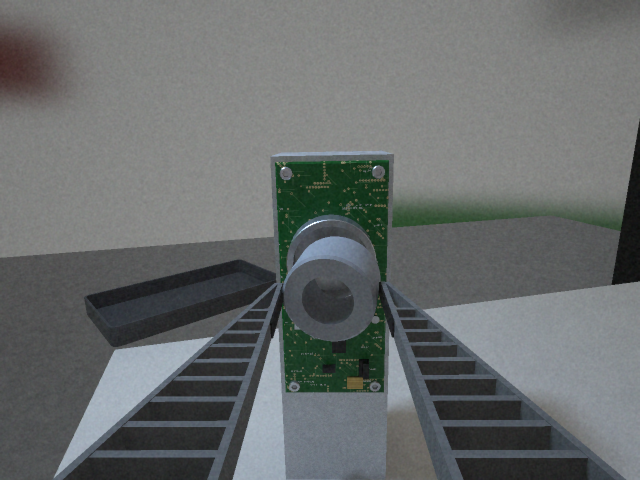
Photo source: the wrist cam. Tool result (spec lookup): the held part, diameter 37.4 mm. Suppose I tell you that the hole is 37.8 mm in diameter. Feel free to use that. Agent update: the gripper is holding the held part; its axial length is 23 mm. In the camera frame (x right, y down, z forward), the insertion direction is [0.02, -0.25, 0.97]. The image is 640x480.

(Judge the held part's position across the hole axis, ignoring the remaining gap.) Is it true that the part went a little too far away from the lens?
No

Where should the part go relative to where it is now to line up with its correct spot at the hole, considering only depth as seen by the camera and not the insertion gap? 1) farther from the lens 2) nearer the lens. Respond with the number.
1

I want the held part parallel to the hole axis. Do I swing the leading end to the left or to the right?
Left

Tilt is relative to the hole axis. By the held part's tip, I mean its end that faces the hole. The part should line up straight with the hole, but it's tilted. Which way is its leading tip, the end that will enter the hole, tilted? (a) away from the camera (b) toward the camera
b

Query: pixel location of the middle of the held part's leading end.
(337, 276)

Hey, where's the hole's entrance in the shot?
(331, 263)

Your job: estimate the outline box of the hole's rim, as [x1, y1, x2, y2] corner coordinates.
[293, 226, 369, 299]

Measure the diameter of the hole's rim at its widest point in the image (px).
76 px

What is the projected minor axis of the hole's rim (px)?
72 px

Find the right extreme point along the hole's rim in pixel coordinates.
(369, 262)

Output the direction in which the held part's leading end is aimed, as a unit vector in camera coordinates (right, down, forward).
[0.21, -0.32, 0.92]

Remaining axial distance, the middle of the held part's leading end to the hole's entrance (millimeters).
21.7 mm

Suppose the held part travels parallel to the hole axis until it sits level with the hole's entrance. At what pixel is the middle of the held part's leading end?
(336, 261)
